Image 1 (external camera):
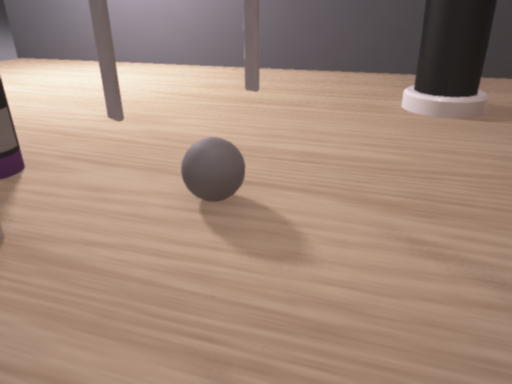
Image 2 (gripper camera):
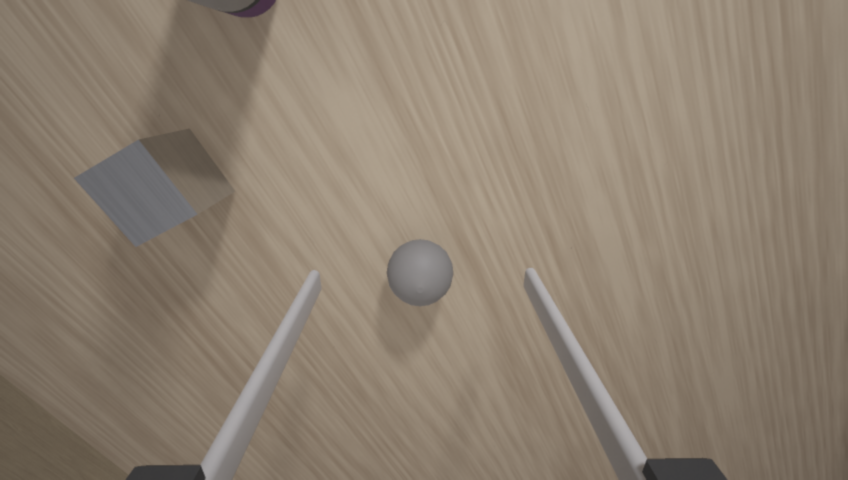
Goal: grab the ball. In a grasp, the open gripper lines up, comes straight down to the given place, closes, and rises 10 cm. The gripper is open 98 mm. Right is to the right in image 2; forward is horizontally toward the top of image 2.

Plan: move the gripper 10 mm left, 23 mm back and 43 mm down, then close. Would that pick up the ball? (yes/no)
yes

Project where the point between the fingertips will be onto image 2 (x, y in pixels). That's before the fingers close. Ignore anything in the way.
(405, 276)
